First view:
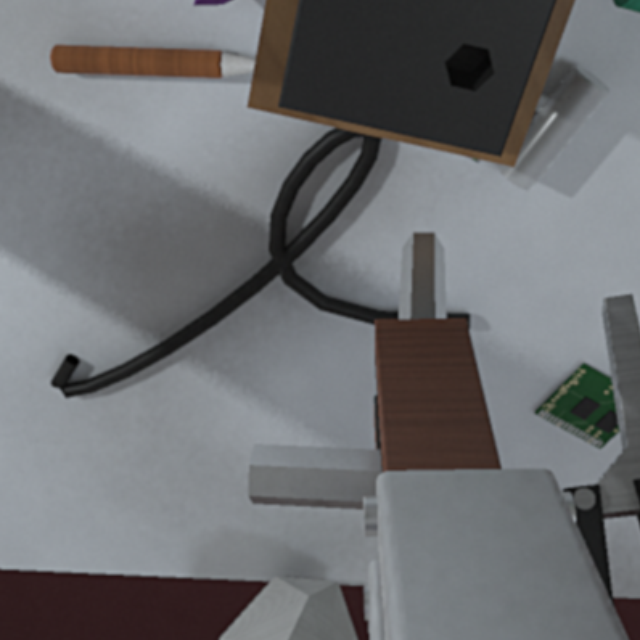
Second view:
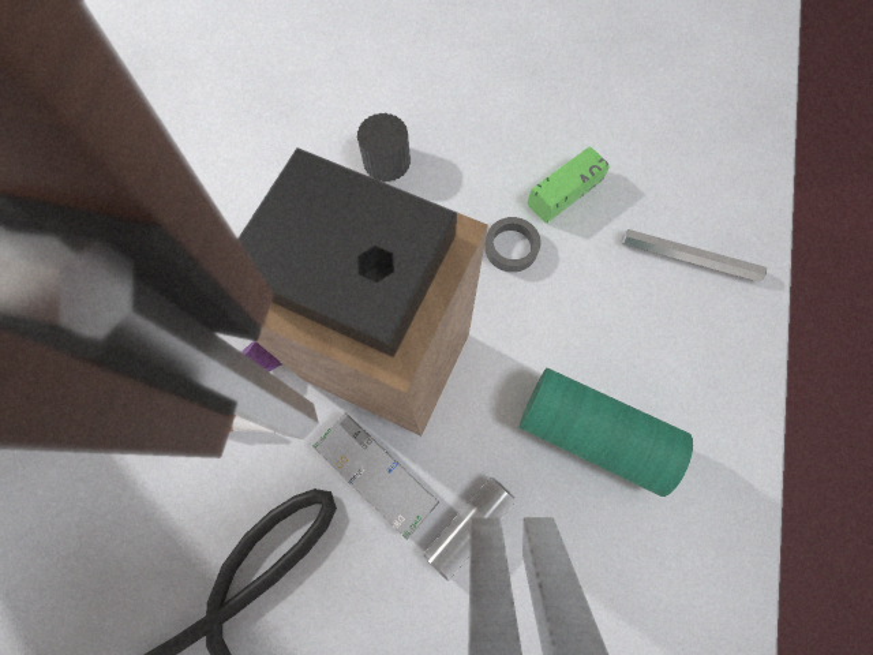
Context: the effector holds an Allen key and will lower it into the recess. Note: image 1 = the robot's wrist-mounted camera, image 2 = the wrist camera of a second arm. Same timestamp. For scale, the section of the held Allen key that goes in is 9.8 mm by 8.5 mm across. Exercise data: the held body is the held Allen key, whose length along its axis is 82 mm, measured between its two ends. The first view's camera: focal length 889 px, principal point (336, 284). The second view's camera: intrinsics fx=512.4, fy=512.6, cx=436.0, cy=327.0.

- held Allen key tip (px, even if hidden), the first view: (423, 247)
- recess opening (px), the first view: (469, 67)
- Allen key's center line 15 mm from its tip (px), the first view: (422, 280)
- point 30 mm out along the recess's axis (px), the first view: (483, 124)
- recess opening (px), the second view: (375, 263)
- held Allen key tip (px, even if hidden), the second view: (299, 420)
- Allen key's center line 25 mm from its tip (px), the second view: (259, 398)
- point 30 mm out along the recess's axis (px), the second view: (358, 201)
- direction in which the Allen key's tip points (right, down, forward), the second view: [0.05, 0.34, 0.94]
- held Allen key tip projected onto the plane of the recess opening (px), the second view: (300, 420)
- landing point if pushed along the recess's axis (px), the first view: (423, 246)
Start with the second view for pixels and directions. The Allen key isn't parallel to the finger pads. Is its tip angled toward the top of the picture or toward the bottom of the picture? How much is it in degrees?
down, 1.2°
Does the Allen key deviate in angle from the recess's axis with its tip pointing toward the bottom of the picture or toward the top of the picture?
down
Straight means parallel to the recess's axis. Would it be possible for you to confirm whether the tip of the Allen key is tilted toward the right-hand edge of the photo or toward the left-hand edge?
It is tilted toward the right-hand edge.
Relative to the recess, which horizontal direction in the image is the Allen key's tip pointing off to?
Right
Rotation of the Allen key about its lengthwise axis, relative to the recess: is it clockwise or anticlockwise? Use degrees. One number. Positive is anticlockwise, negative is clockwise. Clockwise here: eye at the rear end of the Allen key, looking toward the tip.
+13.7
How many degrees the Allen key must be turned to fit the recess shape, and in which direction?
13.7° clockwise
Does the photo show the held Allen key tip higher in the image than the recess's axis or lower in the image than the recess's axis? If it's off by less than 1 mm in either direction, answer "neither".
lower
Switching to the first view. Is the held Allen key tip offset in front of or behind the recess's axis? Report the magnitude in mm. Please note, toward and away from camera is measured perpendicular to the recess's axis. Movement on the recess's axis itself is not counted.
behind, 40.8 mm
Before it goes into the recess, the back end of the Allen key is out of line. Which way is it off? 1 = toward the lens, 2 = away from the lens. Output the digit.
1
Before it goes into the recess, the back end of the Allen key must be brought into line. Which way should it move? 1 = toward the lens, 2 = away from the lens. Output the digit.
2
